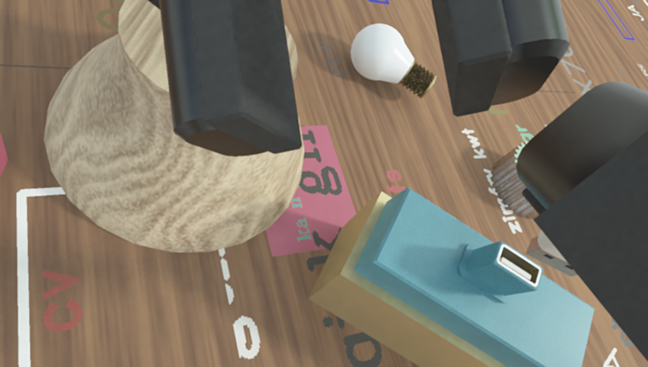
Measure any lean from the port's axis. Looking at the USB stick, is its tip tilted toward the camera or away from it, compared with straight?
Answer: away
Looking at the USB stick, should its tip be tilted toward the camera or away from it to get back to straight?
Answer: toward
